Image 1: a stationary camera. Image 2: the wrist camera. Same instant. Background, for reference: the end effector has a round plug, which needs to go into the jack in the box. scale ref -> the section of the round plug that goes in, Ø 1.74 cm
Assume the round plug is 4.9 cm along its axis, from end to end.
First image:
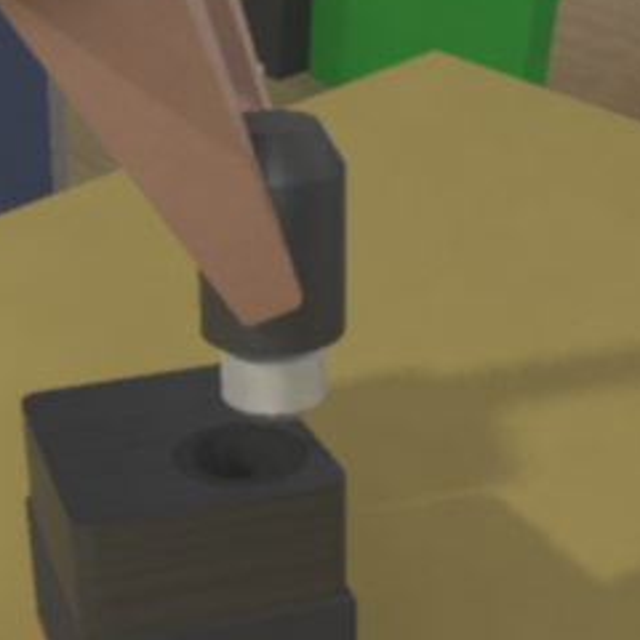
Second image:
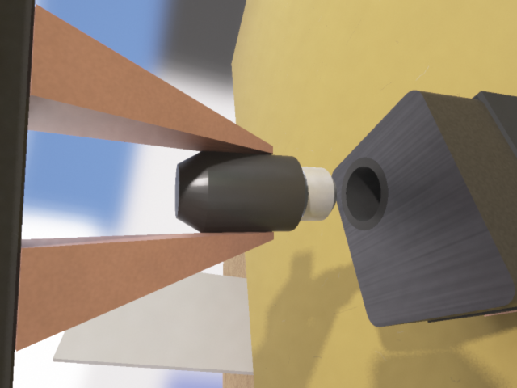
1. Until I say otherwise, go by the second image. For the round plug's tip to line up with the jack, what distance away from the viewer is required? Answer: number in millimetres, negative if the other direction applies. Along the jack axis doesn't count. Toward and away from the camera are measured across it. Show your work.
The second image: tip at (326, 194), jack at (362, 193)
The first image: tip at (274, 405), jack at (240, 454)
Let g be the gap along the axis, d the offset away from the second image's camera, and s the offset downward in the second image
s ≈ 0.4 mm
In the second image it looks 11.1 mm out along the axis: 0.8 g + 0.6 d = 11.1
In the first image it looks 6.0 mm across the axis (right is positive): 0.98 d + 0.19 s = 6.0
Solving: g = 9.3 mm, d = 6.0 mm
=> -6.0

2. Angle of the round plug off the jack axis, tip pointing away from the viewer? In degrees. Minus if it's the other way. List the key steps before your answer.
Tip at (326, 194)
30 mm back along its center line: (239, 192)
If it were straight, that would be at (239, 192)
The difference has a component of 0.0 px away from the viewer
At about 0.88 px/mm, that's 0.0 / 0.88 = 0.0 mm
Its tail end leans asin(0.0 / 30) = 0° that way
=> 0

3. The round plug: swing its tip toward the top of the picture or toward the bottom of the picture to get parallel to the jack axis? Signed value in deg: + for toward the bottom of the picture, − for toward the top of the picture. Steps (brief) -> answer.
Tip at (326, 194)
30 mm back along its center line: (239, 192)
If it were straight, that would be at (239, 192)
The difference has a component of 0.0 px toward the bottom of the picture
At about 3.3 px/mm, that's 0.0 / 3.3 = 0.0 mm
Its tail end leans asin(0.0 / 30) = 0° that way
=> 0

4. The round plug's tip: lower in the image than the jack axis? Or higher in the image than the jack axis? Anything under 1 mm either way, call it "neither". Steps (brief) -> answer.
Tip at (326, 194), jack at (362, 193)
Gap along the axis ≈ 9.3 mm
Pushed straight in, it lands at (350, 194)
Its miss has a component of 1.3 px toward the bottom of the picture
Scale that way ≈ 3.01 px/mm
Offset = 1.3 / 3.01 = 0.4 mm
=> neither
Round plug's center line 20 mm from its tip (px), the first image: (272, 294)
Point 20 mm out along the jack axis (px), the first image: (236, 346)
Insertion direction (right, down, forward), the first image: [0.05, 0.92, 0.39]
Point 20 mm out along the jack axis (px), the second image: (306, 192)
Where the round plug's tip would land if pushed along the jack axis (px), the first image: (275, 455)

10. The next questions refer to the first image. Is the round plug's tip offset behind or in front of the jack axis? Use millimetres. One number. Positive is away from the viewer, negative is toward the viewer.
-0.7

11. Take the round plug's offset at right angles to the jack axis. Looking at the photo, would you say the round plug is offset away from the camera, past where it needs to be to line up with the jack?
No
